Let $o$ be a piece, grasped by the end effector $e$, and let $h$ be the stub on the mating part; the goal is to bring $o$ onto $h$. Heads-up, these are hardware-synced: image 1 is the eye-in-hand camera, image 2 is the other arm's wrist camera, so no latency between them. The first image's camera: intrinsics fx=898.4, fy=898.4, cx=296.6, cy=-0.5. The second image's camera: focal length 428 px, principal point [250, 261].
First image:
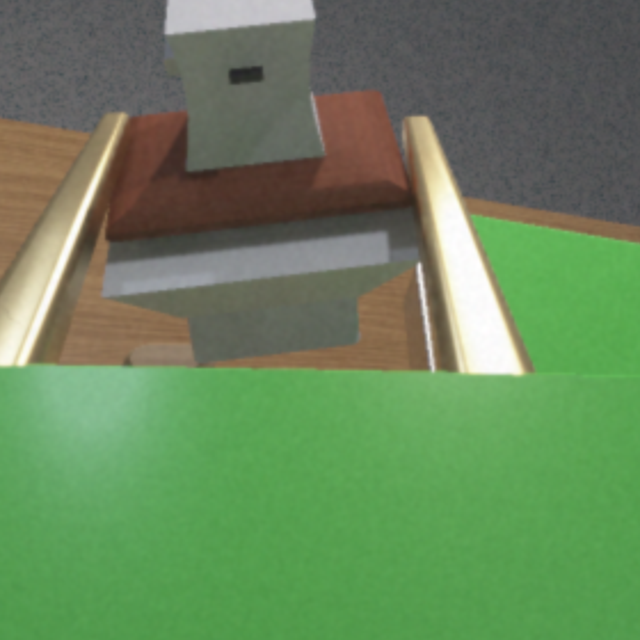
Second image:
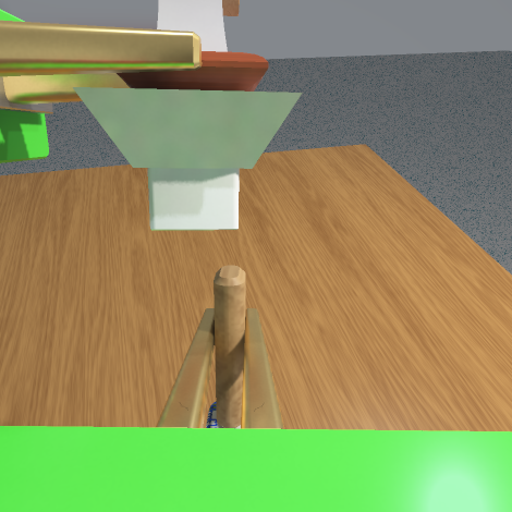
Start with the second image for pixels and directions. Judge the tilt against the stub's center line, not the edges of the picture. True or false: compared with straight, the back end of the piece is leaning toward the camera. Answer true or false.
false
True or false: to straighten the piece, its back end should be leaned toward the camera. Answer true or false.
true
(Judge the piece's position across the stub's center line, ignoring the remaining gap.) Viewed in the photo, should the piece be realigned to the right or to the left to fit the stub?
Right
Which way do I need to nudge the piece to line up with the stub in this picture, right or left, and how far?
Right, 9.9 mm
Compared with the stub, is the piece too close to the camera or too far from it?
Too close
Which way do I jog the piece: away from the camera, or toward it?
away
